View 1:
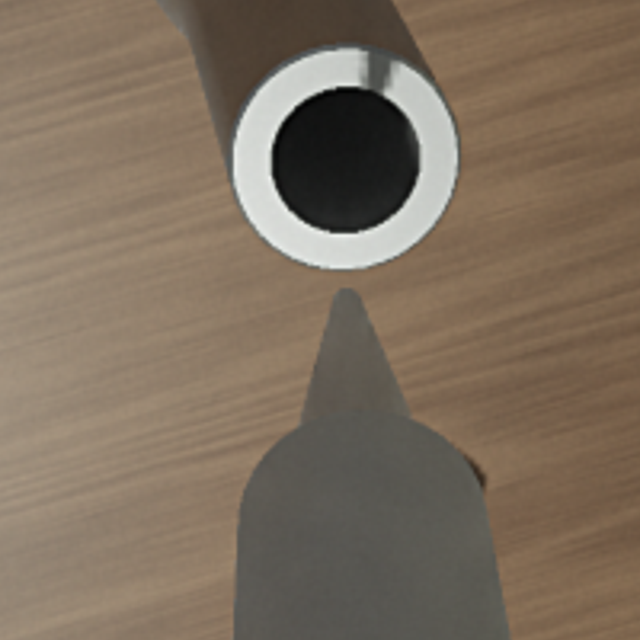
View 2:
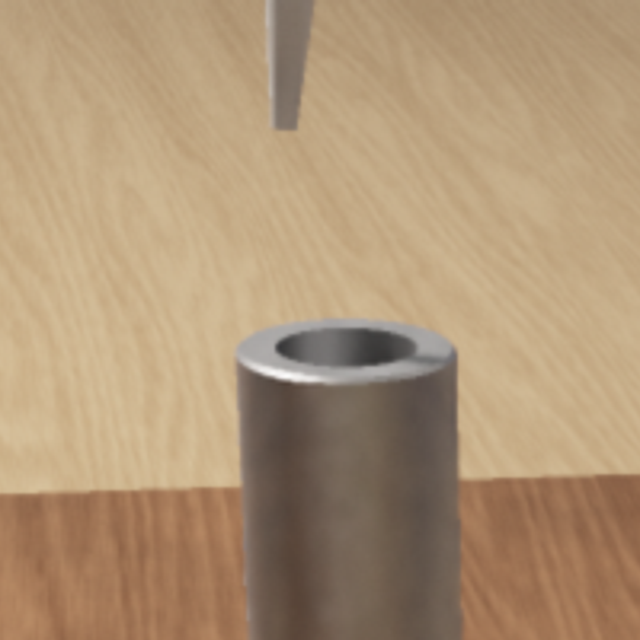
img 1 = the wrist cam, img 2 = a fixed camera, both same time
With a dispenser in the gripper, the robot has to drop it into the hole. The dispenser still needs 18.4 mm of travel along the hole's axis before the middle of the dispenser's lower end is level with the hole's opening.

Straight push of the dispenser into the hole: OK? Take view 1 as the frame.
Not yet. Swing the dispenser's rear end 4.2° to the right and 5.4° away from the viewer, pivoting on its tip. Shift the dispenser 3.8 mm to the right and 4.1 mm toward the viewer. Then push it straight in.
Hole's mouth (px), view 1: x=345, y=161
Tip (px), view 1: x=346, y=301
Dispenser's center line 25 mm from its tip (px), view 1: x=354, y=406
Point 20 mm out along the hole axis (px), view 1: x=379, y=241
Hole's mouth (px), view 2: x=346, y=347
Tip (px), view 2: x=283, y=128
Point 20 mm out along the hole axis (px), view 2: x=339, y=119
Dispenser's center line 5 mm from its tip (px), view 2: x=286, y=70
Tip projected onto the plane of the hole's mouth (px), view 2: x=291, y=337
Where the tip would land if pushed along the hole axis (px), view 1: x=318, y=223
